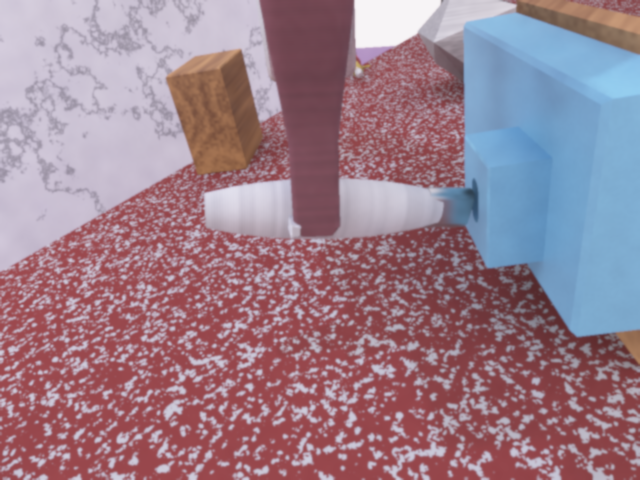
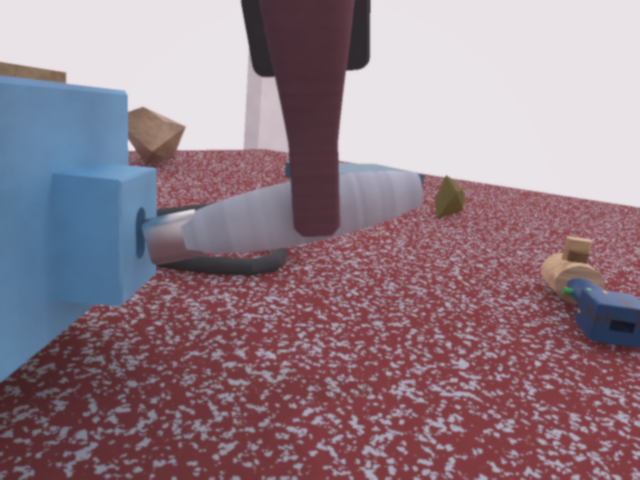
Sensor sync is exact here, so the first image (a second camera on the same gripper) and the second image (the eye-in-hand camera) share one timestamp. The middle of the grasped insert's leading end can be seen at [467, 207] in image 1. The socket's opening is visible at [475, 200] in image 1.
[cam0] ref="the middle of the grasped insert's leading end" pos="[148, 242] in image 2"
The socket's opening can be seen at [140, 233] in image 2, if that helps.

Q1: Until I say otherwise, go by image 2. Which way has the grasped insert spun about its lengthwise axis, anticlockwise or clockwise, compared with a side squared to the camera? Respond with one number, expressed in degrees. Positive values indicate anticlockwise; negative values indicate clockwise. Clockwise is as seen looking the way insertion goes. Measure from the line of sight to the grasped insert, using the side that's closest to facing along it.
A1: +10
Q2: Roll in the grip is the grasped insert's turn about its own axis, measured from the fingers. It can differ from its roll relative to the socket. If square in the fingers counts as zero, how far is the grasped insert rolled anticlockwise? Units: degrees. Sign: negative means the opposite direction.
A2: -9
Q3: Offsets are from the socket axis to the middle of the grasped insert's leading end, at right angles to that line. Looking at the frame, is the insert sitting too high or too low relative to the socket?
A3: Too low
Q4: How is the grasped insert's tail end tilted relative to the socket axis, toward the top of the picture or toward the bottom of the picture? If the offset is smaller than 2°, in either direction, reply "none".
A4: Up
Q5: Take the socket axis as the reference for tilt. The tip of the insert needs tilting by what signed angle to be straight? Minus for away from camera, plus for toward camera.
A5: -7°
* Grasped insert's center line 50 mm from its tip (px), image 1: [236, 210]
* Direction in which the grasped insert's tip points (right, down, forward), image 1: [0.98, -0.03, 0.21]
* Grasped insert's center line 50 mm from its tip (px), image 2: [390, 194]
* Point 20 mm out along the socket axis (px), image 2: [242, 242]
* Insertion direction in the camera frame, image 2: [-1.00, -0.09, -0.01]
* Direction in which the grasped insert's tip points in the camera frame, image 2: [-0.97, 0.20, -0.13]
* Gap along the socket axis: 1.6 mm
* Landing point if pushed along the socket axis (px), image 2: [139, 241]
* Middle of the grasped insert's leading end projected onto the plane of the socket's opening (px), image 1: [474, 206]
